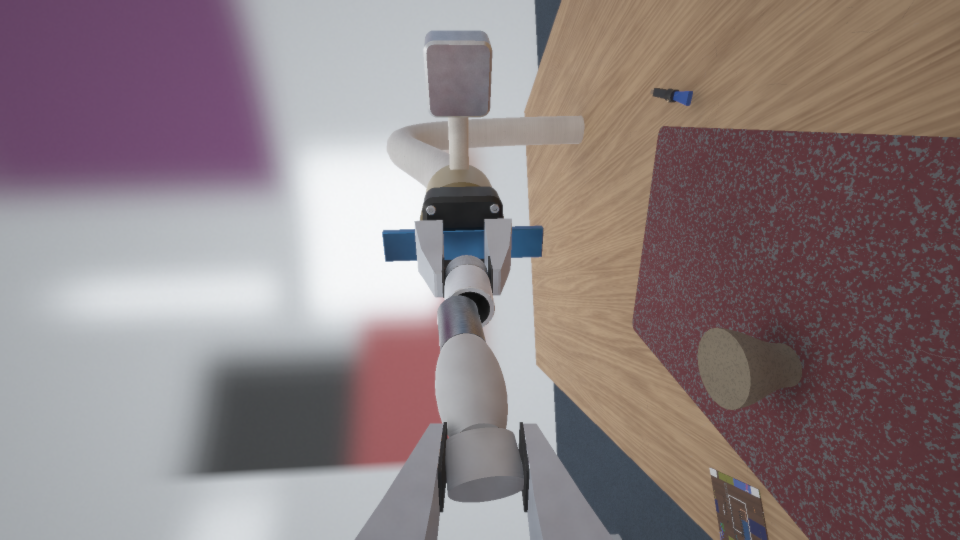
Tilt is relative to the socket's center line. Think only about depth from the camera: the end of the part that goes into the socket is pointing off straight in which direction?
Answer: Toward the camera
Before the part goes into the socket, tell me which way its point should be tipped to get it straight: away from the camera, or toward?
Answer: Away
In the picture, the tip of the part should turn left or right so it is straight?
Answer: right
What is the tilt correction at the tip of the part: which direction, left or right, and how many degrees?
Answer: Right, 4°
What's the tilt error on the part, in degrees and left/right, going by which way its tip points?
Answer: 4° left
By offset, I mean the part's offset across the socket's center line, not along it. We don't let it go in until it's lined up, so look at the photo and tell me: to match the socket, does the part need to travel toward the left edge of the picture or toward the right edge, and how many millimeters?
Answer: Toward the right edge, 4.9 mm
